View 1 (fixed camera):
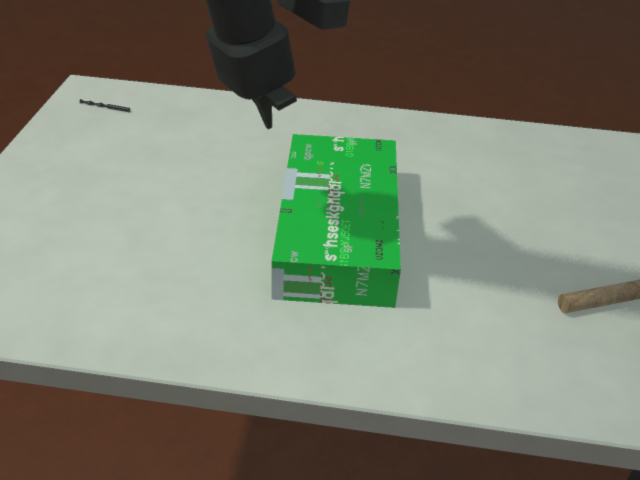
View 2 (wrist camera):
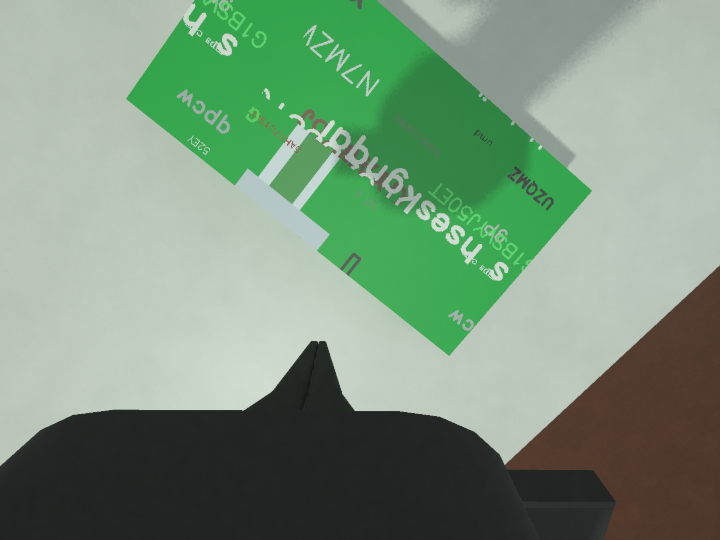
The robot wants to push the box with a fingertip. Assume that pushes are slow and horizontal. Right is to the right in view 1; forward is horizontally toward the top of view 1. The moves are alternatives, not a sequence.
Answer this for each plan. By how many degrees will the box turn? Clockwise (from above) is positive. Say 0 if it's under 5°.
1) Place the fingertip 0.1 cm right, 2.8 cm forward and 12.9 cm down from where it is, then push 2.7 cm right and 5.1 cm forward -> 10
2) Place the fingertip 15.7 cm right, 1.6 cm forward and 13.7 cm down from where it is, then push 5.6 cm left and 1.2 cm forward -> 0
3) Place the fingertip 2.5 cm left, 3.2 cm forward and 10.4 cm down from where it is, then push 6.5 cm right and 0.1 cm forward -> 0
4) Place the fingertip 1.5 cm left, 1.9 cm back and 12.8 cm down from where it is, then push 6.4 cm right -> -18
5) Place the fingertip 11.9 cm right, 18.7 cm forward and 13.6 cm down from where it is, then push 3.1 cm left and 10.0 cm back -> 0
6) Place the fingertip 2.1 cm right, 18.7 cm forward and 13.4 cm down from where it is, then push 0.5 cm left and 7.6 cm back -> -11
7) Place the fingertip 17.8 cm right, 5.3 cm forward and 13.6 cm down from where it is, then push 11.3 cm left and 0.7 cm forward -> -33
